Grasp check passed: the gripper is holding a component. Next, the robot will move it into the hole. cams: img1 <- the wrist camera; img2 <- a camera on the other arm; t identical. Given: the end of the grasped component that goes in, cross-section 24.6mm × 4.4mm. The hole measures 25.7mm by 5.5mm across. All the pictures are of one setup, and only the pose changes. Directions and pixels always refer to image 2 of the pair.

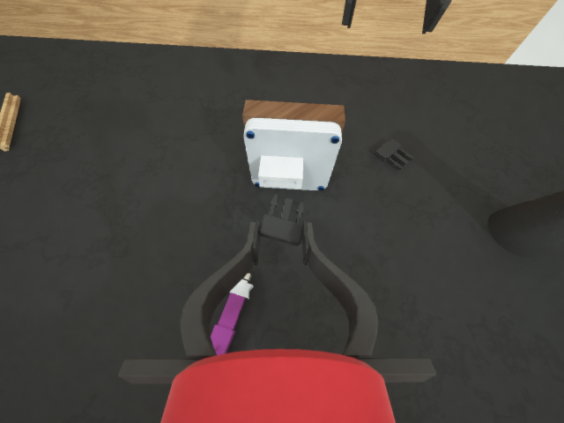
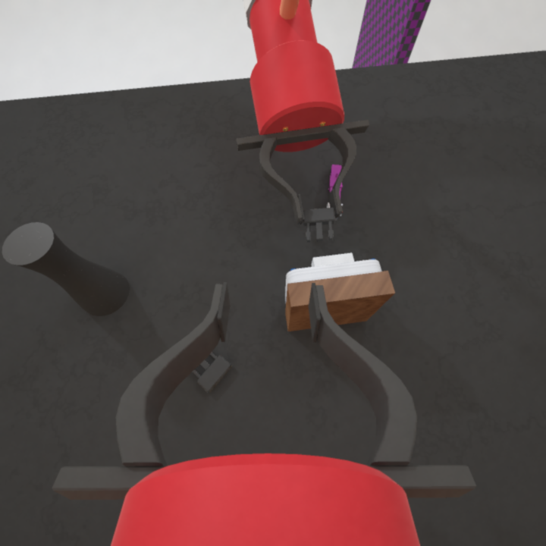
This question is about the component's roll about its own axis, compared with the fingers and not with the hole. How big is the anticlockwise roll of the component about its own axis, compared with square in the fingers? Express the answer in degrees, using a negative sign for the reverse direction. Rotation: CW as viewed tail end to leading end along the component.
-10
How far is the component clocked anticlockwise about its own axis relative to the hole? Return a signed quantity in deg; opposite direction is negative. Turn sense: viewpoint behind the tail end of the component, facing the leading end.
-10
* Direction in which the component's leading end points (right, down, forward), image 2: [-0.03, 0.91, -0.42]

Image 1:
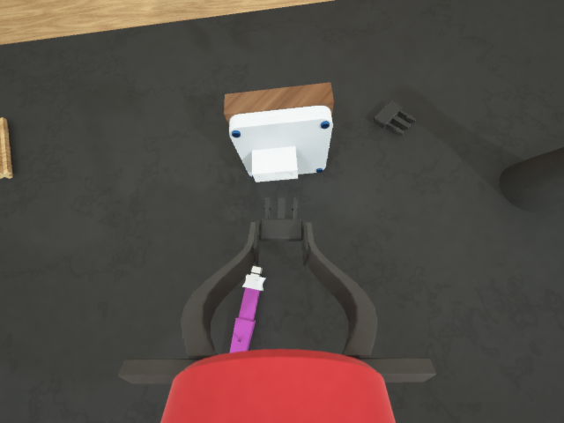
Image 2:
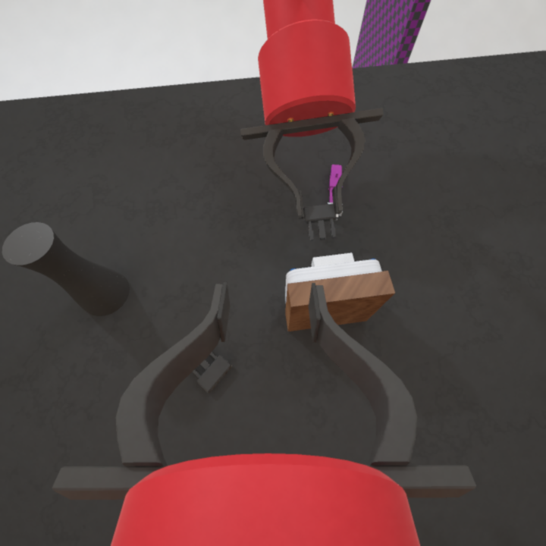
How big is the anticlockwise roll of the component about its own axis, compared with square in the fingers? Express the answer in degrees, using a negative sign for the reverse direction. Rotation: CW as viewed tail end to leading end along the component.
0
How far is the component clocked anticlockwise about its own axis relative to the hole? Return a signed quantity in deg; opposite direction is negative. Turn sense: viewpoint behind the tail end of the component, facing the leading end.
-6
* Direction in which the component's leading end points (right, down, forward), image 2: [0.09, 0.96, -0.26]

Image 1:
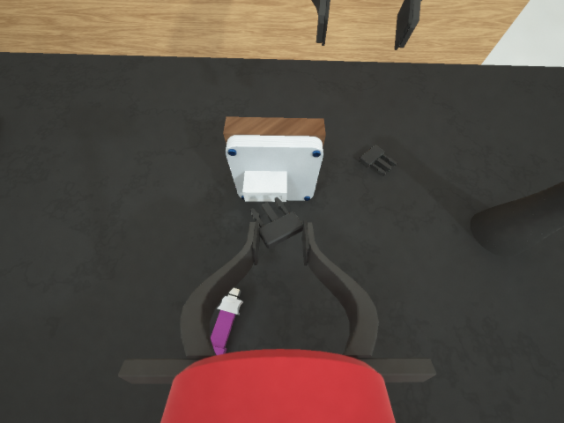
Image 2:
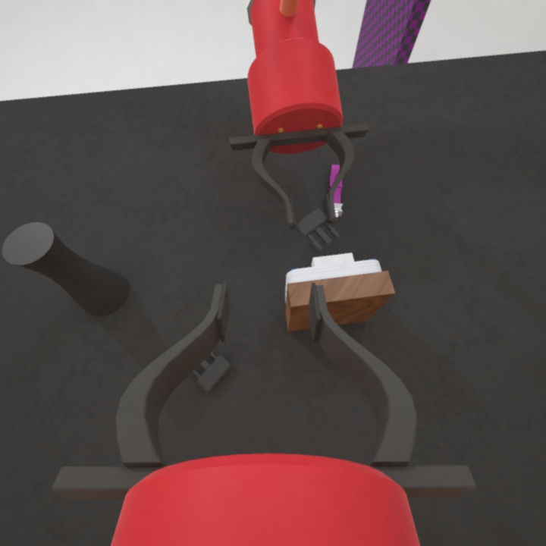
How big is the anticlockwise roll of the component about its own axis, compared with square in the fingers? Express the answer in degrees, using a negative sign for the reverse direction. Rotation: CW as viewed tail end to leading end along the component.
2
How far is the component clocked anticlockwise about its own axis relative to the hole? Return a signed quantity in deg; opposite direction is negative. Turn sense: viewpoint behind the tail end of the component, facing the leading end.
0
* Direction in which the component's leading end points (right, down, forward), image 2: [0.62, 0.76, -0.22]

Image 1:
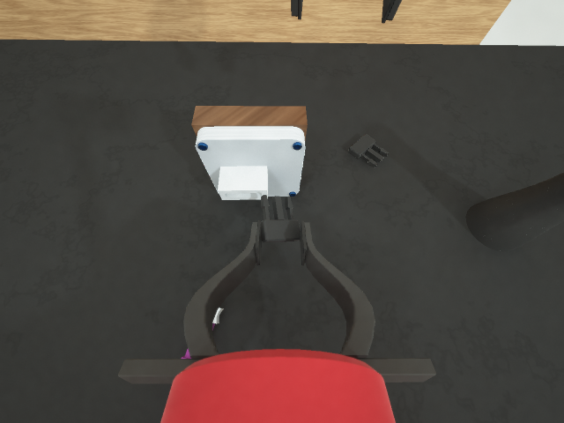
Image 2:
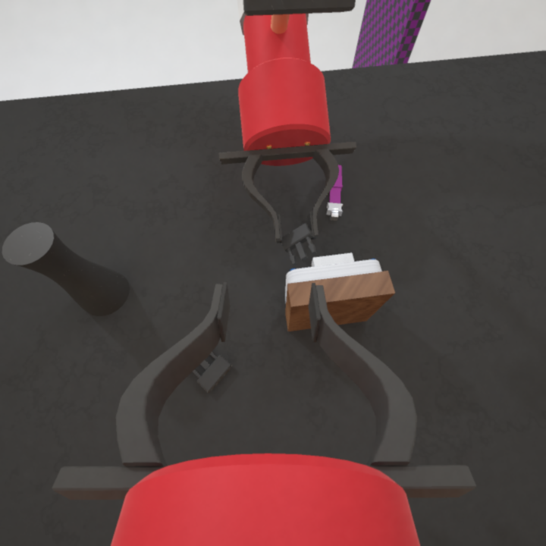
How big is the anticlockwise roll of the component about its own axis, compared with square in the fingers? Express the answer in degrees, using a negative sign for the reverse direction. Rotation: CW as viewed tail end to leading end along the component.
-32
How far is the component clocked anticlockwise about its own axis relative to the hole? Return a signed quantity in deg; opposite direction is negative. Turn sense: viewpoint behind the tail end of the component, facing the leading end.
-31
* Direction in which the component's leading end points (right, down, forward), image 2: [0.25, 0.80, -0.55]
